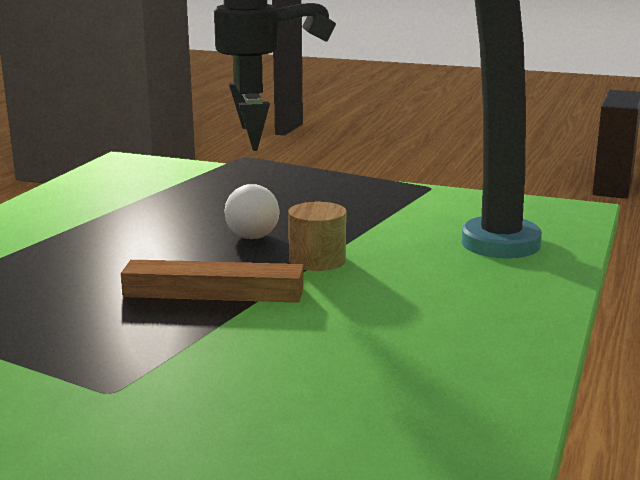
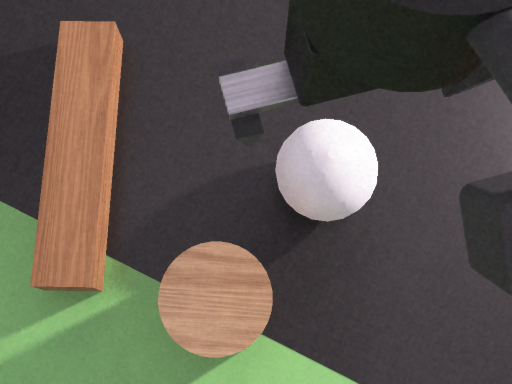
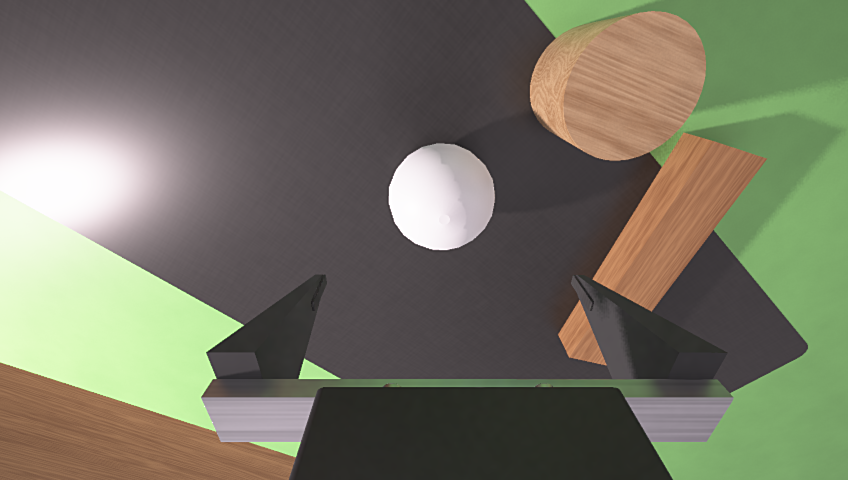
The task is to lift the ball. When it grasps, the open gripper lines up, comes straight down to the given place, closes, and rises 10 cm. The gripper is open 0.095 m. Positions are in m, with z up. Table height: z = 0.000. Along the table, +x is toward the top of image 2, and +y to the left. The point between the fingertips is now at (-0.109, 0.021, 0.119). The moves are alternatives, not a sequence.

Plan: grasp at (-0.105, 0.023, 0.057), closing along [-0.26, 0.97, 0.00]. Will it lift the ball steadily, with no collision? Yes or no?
No

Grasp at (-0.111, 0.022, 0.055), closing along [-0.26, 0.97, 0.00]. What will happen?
It slips out of the fingers as they lift.

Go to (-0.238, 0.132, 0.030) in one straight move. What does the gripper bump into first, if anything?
The cylinder

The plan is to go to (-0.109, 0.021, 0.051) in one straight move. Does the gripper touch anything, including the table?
No

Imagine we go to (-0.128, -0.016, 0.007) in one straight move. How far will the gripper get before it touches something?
About 0.083 m

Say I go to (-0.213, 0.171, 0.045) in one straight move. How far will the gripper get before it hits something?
About 0.163 m
